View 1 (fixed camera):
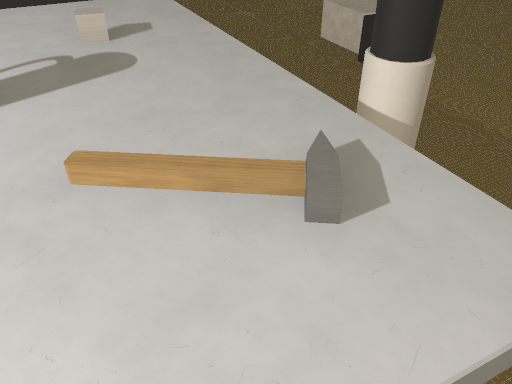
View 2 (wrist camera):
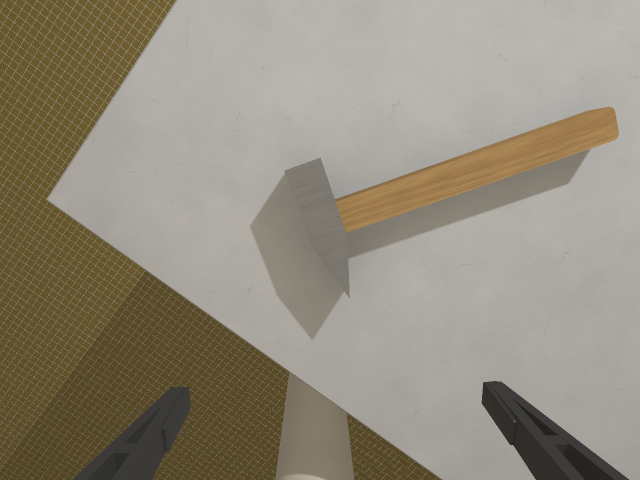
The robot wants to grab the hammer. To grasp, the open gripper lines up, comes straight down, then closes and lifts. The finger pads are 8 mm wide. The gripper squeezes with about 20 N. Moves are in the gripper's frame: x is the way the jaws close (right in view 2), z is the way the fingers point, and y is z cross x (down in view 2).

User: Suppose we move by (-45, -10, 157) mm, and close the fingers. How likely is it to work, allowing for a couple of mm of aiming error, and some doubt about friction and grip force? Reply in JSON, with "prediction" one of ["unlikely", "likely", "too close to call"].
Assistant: {"prediction": "unlikely"}

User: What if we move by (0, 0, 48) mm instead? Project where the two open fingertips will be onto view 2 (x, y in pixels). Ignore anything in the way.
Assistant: (223, 334) and (437, 330)

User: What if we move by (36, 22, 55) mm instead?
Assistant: (304, 369) and (504, 366)

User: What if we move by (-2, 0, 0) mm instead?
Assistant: (184, 398) and (476, 392)

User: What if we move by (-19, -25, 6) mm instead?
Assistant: (133, 323) and (424, 318)

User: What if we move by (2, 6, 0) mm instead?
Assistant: (196, 412) and (485, 407)

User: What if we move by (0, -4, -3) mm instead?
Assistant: (186, 391) and (486, 386)

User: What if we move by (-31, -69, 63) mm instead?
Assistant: (156, 184) and (369, 180)
